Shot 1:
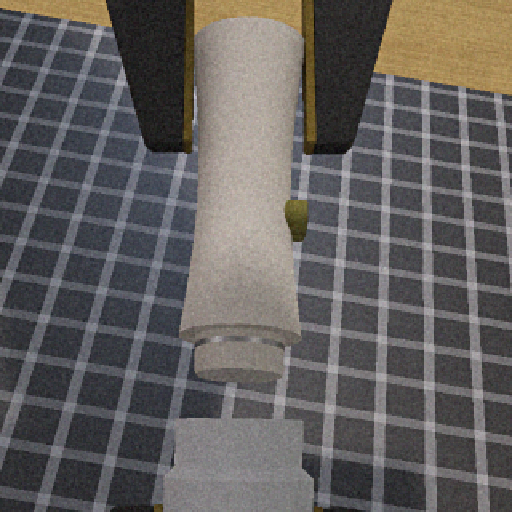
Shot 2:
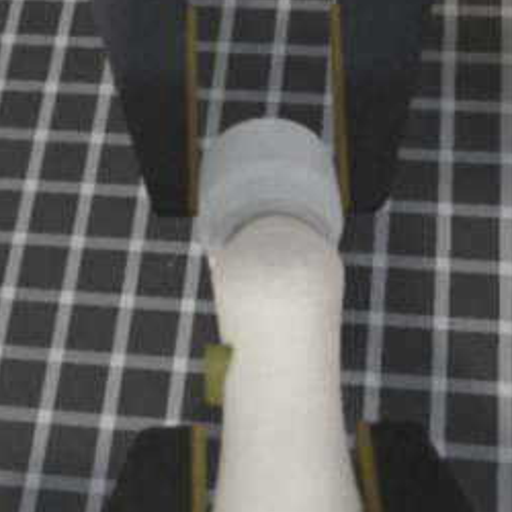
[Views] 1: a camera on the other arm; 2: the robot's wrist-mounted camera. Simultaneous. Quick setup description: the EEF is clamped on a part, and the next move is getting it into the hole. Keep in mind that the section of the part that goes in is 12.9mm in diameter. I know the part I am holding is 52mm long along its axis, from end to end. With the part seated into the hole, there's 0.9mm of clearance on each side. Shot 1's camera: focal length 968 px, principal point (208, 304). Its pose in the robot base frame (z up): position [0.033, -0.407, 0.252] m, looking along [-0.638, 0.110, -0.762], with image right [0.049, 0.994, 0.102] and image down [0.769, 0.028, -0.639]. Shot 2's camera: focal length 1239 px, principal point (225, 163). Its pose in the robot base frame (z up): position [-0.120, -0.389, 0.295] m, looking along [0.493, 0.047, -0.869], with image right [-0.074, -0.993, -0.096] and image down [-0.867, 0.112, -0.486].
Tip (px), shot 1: (238, 375)
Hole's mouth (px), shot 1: (239, 419)
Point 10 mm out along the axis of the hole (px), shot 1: (239, 351)
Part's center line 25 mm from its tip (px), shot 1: (243, 210)
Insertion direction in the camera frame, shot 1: [-0.02, 0.99, -0.14]
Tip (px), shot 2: (277, 251)
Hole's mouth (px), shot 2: (272, 254)
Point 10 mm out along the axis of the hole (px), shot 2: (276, 294)
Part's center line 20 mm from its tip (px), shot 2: (280, 353)
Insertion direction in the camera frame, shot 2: [-0.01, -0.48, 0.88]
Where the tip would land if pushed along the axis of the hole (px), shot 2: (275, 228)
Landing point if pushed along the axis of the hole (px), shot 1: (238, 418)

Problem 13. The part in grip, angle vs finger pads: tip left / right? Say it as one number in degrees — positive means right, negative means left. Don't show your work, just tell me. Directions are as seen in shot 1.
-2

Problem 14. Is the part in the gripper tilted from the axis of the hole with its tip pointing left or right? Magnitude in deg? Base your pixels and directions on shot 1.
1° left

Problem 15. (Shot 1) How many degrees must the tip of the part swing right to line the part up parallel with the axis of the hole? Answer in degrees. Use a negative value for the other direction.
1

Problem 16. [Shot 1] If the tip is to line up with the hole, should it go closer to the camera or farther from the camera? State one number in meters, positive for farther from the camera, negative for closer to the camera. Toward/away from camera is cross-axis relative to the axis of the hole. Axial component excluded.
0.004

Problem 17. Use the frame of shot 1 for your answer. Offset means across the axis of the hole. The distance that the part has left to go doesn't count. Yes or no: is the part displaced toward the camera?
Yes

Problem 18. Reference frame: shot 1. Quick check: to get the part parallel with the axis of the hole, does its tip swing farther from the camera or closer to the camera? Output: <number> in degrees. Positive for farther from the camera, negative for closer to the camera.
6

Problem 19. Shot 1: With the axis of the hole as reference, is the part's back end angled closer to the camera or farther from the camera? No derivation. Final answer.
Farther
